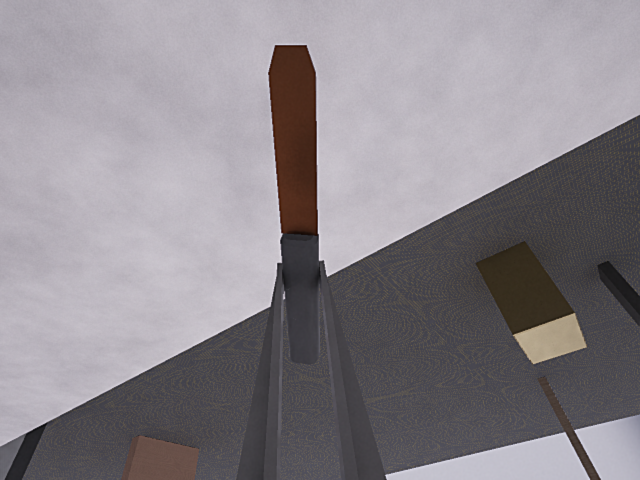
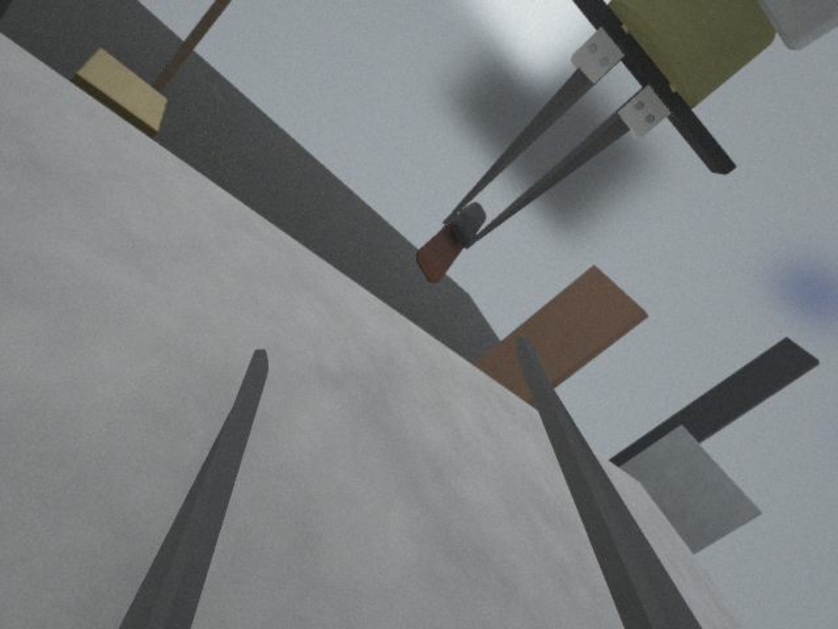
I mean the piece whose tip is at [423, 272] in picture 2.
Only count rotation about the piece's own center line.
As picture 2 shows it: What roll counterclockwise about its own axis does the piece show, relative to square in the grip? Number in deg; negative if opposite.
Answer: -12
